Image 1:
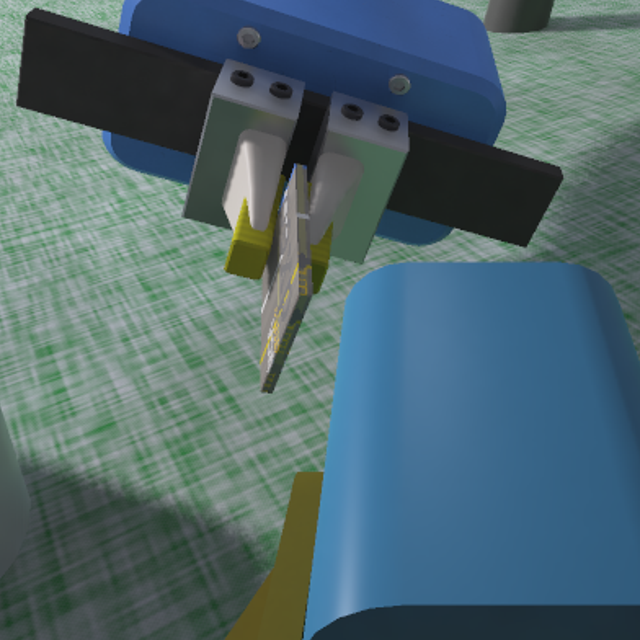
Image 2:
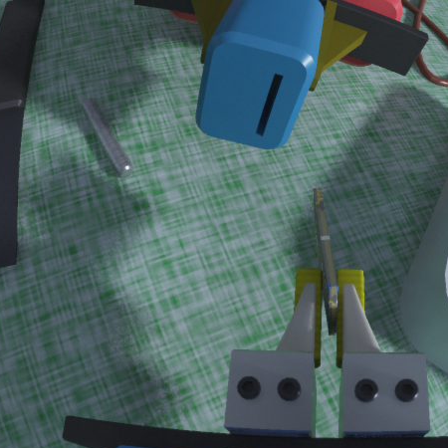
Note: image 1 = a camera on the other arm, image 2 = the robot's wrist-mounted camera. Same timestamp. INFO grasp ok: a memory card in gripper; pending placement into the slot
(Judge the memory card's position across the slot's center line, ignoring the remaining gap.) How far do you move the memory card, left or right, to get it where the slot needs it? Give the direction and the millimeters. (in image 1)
19.9 mm right
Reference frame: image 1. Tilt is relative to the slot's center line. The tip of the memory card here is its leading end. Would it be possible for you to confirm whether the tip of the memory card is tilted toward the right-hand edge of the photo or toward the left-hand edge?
It is tilted toward the right-hand edge.
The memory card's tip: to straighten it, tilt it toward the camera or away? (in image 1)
Toward, by 8°.
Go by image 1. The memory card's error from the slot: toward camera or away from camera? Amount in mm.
Away from camera, 17.2 mm.
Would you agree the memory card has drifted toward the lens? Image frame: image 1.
No
